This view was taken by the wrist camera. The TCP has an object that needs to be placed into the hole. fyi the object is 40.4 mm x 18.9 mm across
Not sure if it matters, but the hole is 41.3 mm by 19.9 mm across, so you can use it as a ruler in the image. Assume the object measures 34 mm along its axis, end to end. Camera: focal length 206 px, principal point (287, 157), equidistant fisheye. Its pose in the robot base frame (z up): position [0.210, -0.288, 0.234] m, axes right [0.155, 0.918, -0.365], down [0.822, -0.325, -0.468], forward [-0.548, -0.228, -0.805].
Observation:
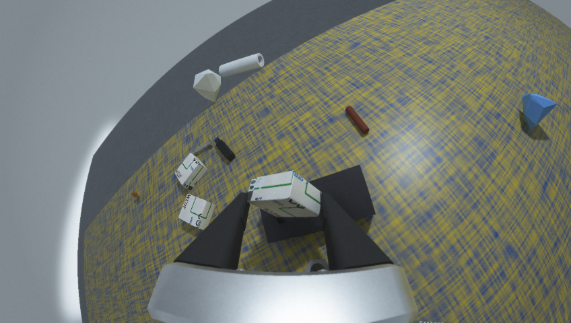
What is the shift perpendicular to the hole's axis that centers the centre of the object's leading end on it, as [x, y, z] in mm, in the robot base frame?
[-0.5, -6.9, 0.1]
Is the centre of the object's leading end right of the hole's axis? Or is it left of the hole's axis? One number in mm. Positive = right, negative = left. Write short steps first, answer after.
Leading end at (298, 205), hole at (296, 207)
Gap along the axis ≈ 18.0 mm
Pushed straight in, it lands at (303, 206)
Its miss has a component of 7.8 px right
Scale that way ≈ 1.14 px/mm
Offset = 7.8 / 1.14 = 6.8 mm
=> 6.8
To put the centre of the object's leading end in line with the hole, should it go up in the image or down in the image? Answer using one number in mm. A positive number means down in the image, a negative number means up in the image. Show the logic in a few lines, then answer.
Leading end at (298, 205), hole at (296, 207)
Gap along the axis ≈ 18.0 mm
Pushed straight in, it lands at (303, 206)
Its miss has a component of 1.4 px up in the image
Scale that way ≈ 1.17 px/mm
Offset = 1.4 / 1.17 = 1.2 mm
=> 1.2
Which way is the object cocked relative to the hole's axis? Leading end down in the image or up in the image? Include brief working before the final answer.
Leading end at (298, 205)
30 mm back along its center line: (272, 189)
If it were straight, that would be at (285, 204)
The difference has a component of 15.1 px up in the image
At about 1.54 px/mm, that's 15.1 / 1.54 = 9.8 mm
Its tail end leans asin(9.8 / 30) = 19° that way, so its leading end points down in the image
=> down
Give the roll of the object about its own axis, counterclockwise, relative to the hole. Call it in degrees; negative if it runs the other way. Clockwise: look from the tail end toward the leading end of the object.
-17
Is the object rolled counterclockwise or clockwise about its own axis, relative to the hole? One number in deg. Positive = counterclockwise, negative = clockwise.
-17
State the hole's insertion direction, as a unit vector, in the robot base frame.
[-0.25, 0.00, -0.97]
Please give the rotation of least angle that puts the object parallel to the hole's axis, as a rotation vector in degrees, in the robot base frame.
[-15, 24, 4]
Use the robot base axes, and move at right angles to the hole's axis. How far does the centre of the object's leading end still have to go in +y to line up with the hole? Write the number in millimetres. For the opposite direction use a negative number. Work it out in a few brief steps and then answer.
Move right ≈ -6.8 mm, along [0.25, 0.97, -0.06]
Move down in the image ≈ 1.2 mm, along [0.94, -0.25, -0.24]
y: -6.8 × 0.97 + 1.2 × -0.25 = -6.9 mm
=> -6.9
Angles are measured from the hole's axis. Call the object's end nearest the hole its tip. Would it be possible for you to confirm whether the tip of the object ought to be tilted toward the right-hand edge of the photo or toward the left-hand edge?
It ought to be tilted toward the left-hand edge.
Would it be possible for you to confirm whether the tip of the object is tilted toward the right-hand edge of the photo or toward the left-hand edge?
It is tilted toward the right-hand edge.
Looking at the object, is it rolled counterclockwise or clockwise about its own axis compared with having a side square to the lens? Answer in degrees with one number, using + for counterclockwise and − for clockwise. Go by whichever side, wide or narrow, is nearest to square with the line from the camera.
27
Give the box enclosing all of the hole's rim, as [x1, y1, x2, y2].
[271, 189, 322, 224]
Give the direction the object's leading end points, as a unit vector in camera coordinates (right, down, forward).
[0.62, 0.50, 0.61]
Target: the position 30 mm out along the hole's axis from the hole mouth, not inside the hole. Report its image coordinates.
(284, 206)
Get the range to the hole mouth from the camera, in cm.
17.8 cm
